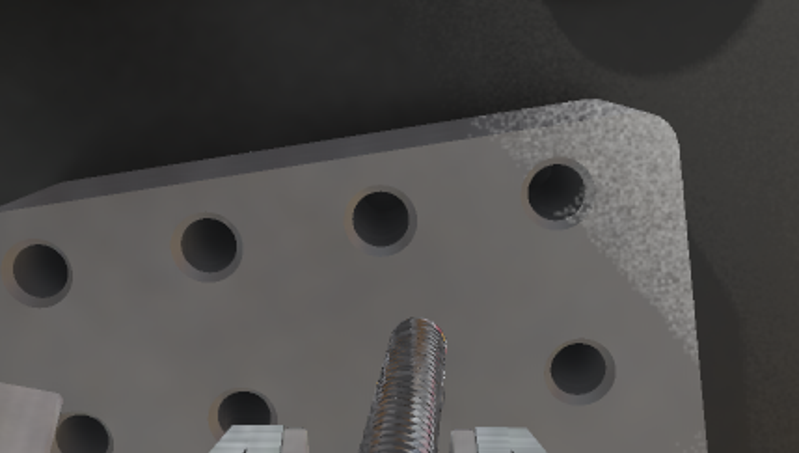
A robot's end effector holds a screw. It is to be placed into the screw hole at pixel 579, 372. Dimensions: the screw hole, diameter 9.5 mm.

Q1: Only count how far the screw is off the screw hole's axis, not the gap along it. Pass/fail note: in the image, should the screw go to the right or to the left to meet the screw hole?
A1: To the right
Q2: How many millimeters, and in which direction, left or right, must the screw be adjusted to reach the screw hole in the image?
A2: 22 mm, right
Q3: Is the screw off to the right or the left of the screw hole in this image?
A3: The left
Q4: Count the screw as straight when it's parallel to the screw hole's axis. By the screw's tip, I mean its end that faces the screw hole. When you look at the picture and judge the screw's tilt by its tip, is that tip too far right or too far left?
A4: The tip is too far right.
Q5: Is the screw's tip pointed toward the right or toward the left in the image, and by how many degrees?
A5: Toward the right, 5°
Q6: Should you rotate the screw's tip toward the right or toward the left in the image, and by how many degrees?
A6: Toward the left, 5°
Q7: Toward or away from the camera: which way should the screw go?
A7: Away from the camera
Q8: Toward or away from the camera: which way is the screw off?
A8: Toward the camera
